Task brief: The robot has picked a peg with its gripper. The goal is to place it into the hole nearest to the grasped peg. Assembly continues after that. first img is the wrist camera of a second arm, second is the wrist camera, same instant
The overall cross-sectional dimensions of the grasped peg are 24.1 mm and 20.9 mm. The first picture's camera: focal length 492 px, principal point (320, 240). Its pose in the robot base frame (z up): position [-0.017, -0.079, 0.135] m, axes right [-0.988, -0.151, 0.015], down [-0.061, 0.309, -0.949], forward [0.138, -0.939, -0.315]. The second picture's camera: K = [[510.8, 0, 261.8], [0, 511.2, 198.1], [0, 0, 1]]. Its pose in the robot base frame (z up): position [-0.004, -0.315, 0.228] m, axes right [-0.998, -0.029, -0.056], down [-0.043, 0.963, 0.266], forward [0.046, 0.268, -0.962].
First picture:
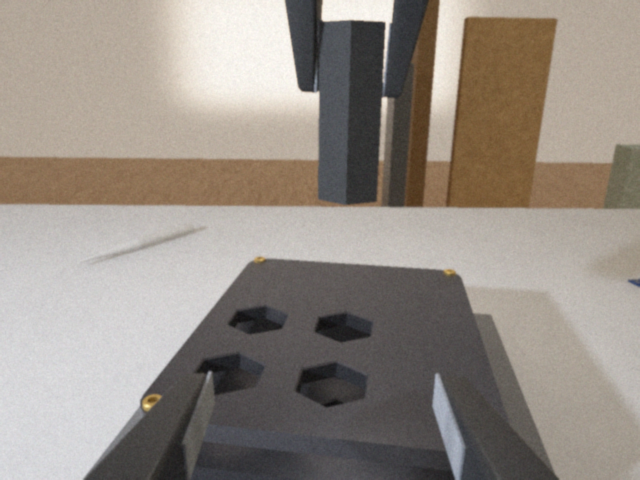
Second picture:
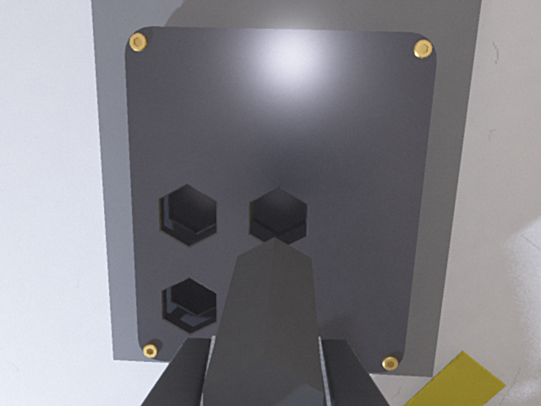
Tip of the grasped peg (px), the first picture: (348, 196)
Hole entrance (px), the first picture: (343, 325)
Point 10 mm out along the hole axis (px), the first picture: (344, 303)
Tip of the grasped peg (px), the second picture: (274, 276)
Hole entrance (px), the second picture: (278, 220)
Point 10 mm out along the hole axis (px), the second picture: (278, 228)
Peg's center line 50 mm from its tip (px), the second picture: (265, 389)
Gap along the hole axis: 53.0 mm
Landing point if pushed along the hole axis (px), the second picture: (278, 219)
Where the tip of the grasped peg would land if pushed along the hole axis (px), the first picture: (343, 325)
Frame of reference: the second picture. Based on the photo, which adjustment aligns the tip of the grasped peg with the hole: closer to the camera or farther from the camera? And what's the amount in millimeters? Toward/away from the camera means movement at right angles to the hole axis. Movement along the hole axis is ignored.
Farther, 0.1 mm
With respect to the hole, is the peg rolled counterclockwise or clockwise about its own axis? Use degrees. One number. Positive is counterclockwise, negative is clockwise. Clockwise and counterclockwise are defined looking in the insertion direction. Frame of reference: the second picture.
1
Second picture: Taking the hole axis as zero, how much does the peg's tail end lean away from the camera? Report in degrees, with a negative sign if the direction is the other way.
1
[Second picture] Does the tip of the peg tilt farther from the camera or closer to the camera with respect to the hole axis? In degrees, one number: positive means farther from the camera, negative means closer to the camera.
-1
